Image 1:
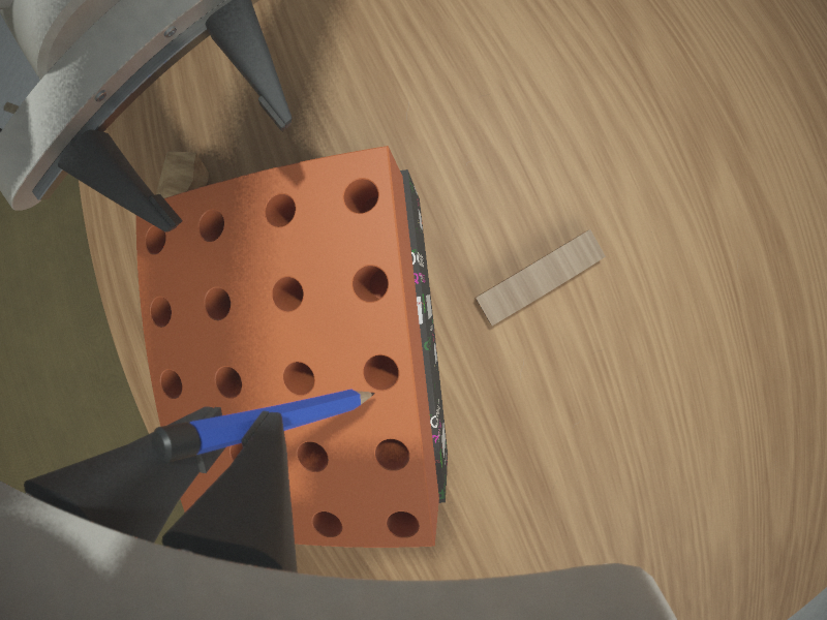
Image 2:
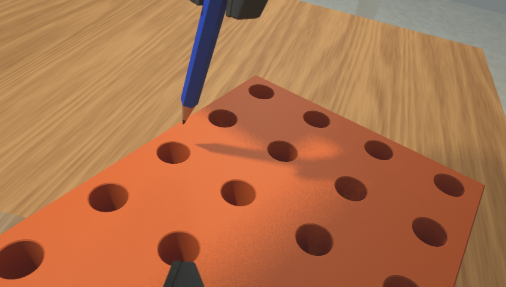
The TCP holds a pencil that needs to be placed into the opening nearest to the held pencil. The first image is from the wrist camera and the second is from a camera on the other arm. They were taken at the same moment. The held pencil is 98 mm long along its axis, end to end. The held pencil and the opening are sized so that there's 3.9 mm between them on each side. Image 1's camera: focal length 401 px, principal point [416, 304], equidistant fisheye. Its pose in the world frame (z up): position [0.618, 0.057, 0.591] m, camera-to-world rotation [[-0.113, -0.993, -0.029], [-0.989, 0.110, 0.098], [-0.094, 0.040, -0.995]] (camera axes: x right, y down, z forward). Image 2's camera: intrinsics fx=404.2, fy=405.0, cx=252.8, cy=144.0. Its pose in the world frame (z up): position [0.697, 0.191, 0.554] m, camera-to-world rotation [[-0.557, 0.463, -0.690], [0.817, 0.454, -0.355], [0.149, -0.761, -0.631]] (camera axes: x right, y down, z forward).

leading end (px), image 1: [374, 393]
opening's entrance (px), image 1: [380, 372]
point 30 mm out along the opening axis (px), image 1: [365, 389]
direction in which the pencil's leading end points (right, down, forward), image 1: [0.38, 0.07, 0.92]
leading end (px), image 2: [183, 123]
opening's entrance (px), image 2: [173, 152]
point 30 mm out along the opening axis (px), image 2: [175, 100]
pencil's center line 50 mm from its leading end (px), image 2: [204, 45]
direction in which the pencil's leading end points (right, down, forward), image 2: [-0.29, 0.54, 0.79]
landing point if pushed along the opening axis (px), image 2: [182, 147]
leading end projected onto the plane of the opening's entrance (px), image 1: [380, 384]
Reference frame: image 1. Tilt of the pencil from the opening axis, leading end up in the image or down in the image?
down
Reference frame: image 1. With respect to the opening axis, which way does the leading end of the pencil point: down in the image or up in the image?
down
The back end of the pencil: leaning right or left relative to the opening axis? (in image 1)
left
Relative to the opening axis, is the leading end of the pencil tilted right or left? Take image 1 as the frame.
right
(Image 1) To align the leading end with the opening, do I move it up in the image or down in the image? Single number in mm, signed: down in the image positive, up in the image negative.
-5.4
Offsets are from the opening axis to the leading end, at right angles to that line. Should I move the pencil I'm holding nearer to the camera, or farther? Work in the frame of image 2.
I should move it nearer.
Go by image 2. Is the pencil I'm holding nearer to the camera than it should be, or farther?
It's farther than it should be.
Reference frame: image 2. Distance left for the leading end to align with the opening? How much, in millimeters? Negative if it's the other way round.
+4.0
